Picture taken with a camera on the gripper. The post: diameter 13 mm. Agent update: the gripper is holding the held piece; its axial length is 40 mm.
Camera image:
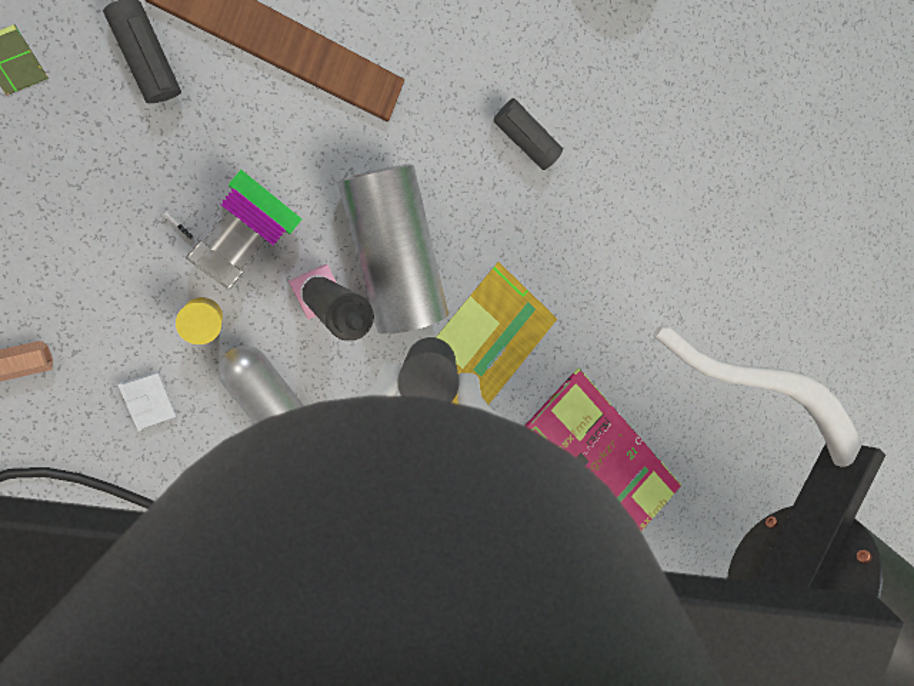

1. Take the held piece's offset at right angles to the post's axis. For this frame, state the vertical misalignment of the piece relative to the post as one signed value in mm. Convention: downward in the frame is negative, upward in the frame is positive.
-12.5 mm
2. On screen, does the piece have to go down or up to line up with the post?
Up
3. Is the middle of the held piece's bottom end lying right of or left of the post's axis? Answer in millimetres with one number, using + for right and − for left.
22.4
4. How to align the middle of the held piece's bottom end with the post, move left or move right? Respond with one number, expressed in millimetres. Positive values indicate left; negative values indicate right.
22.4
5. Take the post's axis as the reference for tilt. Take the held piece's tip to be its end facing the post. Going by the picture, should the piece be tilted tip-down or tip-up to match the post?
tip-up
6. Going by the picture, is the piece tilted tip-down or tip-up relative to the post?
tip-down
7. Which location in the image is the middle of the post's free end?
(357, 322)
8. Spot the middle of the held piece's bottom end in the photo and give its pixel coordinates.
(431, 361)
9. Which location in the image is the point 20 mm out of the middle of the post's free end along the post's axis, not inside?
(368, 331)
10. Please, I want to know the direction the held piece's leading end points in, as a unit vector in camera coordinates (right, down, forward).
[-0.02, -0.11, 0.99]
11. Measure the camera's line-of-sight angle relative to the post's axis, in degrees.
12 degrees
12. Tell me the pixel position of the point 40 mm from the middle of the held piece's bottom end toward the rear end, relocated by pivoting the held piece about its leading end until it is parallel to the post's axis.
(472, 389)
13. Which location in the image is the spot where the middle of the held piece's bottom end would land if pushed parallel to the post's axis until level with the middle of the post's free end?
(420, 354)
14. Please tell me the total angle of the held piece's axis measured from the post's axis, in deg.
18 degrees
